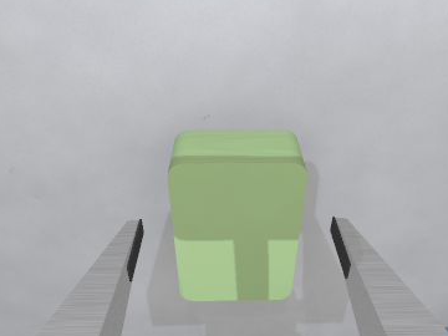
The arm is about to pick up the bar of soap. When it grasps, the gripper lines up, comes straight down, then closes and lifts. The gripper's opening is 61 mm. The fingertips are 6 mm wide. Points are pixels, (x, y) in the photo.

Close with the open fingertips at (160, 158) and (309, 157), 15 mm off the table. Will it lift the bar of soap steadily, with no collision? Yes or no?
Yes
